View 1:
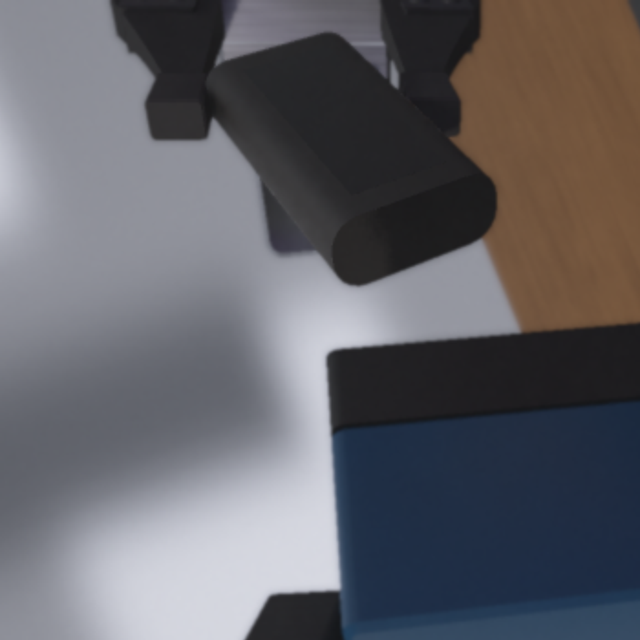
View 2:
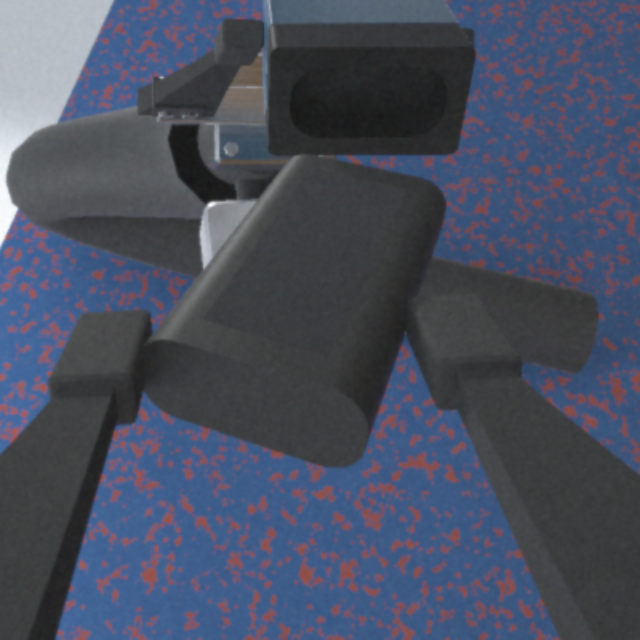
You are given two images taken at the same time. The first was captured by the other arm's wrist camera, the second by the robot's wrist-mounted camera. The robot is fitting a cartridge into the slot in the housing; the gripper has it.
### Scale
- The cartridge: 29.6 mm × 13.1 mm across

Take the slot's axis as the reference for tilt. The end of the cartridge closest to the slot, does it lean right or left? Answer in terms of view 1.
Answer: It leans right.
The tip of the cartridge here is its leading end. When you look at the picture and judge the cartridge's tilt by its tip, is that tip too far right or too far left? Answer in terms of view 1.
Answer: The tip is too far right.
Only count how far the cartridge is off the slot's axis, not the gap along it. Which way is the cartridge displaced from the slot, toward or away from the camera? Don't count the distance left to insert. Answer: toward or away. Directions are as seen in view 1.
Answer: toward
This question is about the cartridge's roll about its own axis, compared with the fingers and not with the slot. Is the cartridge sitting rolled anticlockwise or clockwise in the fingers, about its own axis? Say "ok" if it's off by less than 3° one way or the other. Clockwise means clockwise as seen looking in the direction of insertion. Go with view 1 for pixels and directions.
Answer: Clockwise
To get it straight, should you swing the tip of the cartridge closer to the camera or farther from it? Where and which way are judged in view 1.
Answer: farther
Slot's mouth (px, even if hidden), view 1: (489, 399)
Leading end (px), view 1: (417, 230)
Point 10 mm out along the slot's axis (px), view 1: (479, 345)
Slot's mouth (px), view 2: (368, 103)
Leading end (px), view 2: (360, 198)
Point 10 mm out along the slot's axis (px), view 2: (375, 127)
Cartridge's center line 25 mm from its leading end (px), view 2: (318, 274)
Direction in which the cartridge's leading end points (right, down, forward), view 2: [0.37, -0.48, 0.80]
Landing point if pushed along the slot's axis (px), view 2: (338, 104)
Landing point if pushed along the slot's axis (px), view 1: (443, 403)
